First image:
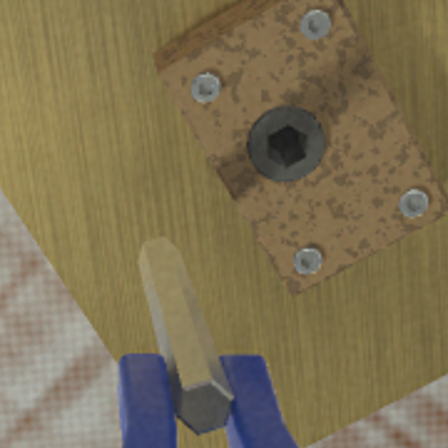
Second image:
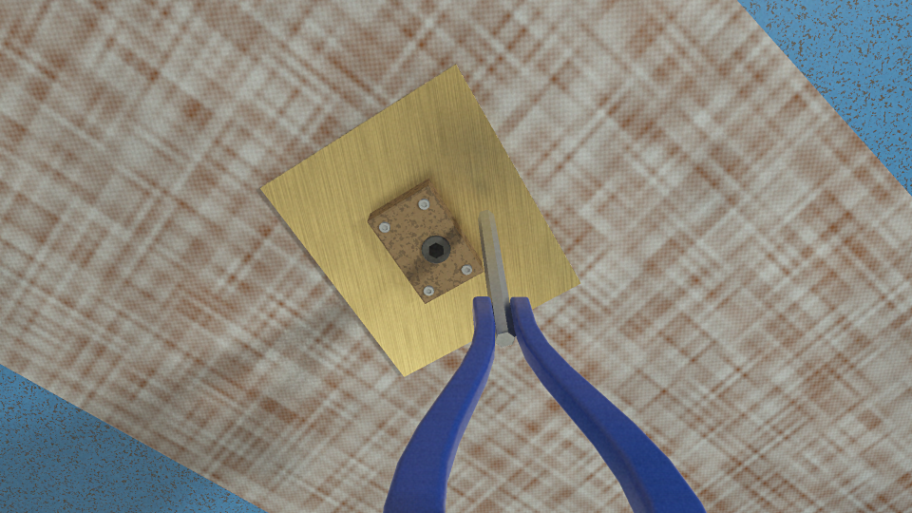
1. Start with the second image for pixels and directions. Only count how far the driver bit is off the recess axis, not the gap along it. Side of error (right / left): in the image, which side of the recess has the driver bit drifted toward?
Right

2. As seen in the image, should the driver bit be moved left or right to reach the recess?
Left

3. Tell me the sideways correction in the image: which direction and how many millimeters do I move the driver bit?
Left, 22 mm

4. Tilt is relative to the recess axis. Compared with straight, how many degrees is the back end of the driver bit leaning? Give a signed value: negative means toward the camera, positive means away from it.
+10°

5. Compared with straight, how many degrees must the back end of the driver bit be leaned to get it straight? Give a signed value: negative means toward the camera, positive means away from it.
-10°

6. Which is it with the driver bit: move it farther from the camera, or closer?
Move it farther from the camera, 15 mm.

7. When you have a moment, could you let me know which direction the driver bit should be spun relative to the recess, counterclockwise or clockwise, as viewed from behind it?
Counterclockwise
